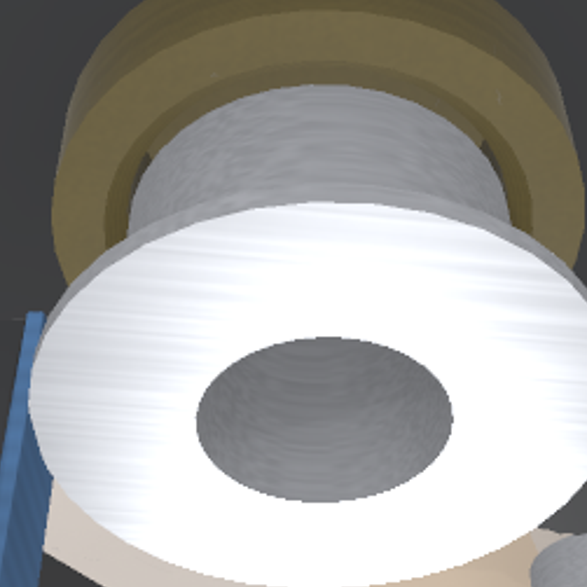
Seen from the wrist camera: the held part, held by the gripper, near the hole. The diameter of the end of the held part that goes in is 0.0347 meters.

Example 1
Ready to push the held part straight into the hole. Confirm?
Yes. It's lined up and straight, so slide it straight in.
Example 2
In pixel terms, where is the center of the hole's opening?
(318, 239)
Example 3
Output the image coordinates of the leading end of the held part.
(318, 241)
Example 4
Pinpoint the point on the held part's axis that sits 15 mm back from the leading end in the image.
(322, 361)
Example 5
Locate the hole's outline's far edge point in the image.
(323, 368)
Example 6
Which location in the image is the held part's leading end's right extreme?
(508, 234)
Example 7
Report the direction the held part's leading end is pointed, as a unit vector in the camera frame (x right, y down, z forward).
[-0.01, -0.72, 0.70]
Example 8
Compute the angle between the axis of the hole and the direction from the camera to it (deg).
42
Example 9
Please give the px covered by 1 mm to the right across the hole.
10.9
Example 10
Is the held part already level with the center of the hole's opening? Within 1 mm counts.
Yes
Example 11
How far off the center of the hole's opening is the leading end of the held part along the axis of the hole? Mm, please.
0.2 mm
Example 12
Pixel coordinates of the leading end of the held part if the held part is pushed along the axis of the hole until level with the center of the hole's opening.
(318, 239)
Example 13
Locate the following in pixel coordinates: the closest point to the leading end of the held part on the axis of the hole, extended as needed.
(318, 241)
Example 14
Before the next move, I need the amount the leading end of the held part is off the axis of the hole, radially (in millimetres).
0.0
